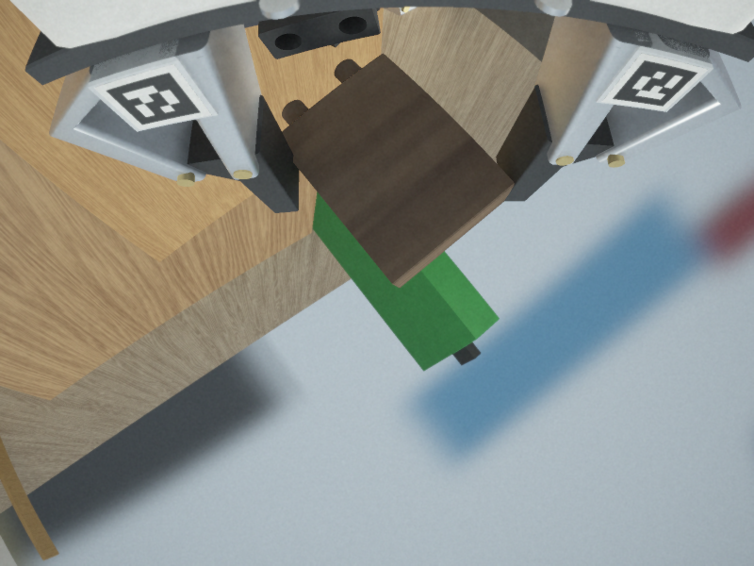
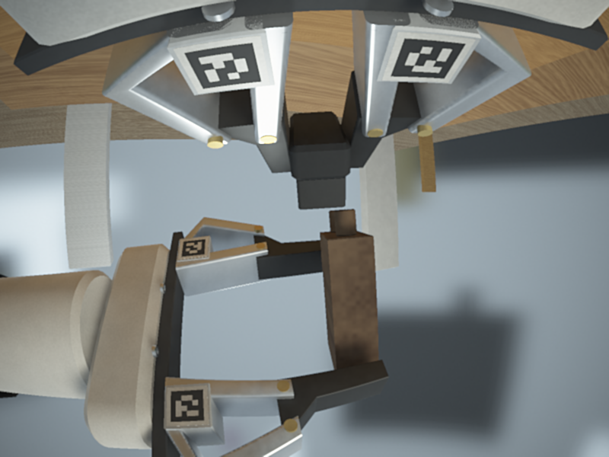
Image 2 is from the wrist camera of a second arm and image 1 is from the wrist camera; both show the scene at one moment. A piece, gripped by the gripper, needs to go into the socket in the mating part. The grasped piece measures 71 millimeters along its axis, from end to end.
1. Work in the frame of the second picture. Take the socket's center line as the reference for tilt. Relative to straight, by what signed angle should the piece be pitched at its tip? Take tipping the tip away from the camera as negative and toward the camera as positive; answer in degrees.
+32°
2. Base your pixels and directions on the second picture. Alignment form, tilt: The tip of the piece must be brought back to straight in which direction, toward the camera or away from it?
The tip must be brought back 32° toward the camera.
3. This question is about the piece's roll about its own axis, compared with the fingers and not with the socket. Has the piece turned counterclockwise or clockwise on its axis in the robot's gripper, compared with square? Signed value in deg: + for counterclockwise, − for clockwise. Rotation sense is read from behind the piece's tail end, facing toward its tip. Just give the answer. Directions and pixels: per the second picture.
9
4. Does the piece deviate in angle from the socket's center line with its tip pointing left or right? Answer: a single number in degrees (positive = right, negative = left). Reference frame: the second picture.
-4
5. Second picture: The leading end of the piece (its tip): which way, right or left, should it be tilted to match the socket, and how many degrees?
Right, 4°
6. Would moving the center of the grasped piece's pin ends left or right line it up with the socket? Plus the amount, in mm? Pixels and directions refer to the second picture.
left, 9.2 mm
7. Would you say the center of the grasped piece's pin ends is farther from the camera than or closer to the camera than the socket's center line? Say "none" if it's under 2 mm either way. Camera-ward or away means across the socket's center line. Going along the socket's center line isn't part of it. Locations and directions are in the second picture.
farther
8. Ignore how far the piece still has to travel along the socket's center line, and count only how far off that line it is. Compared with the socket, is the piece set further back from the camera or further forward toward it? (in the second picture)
Further back
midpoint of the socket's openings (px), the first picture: (320,33)
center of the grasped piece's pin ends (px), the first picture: (317,87)
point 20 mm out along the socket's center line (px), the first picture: (323,78)
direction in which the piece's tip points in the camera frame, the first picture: [-0.62, -0.77, 0.15]
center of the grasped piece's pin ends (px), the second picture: (340,209)
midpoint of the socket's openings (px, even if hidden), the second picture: (318,182)
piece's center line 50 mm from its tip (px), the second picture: (348,318)
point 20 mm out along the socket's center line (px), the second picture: (319,224)
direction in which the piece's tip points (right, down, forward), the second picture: [-0.08, -1.00, -0.05]
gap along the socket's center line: 16.5 mm
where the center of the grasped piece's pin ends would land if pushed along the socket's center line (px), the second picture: (340,176)
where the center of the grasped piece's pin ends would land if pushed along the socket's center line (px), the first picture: (314,52)
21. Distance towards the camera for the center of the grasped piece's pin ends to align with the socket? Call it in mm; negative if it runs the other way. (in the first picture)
10.7
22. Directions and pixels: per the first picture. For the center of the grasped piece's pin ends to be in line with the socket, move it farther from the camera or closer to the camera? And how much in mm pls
closer, 10.7 mm
